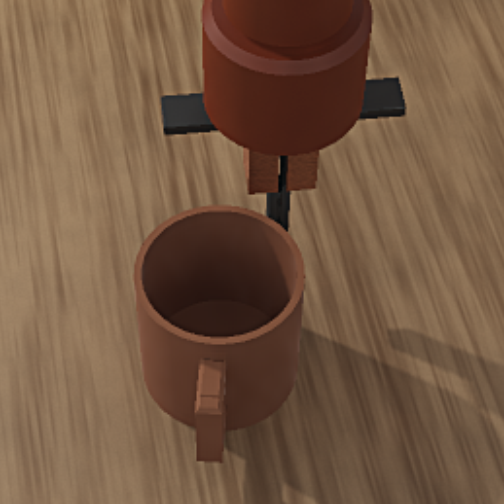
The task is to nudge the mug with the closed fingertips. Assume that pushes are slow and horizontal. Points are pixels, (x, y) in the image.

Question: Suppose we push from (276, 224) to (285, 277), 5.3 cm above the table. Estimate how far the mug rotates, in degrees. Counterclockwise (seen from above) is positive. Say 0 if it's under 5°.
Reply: -16
